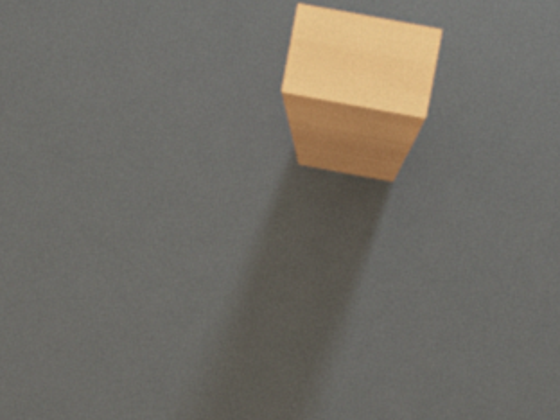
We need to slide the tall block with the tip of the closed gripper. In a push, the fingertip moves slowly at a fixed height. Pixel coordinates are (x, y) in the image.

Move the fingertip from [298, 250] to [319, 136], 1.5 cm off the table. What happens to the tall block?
It slides, and turns clockwise by about 25° (seen from above).
